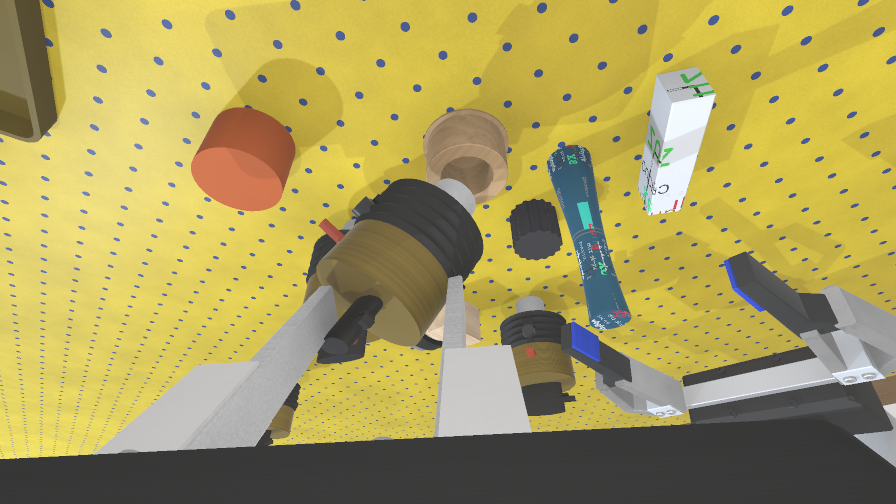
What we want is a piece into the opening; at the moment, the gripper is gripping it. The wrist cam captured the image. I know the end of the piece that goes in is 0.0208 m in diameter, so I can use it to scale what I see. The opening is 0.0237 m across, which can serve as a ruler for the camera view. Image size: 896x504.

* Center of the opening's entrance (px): [467, 177]
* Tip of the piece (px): [455, 197]
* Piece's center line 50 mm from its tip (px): [389, 277]
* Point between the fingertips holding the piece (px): [392, 298]
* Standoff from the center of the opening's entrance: 11.9 mm
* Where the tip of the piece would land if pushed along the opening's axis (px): [455, 178]

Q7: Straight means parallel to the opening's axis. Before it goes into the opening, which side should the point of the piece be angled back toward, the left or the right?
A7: It should be angled back toward the left.

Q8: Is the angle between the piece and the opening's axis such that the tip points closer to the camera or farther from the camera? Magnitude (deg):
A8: Farther, 3 degrees

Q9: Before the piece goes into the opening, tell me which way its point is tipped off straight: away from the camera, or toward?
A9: Away
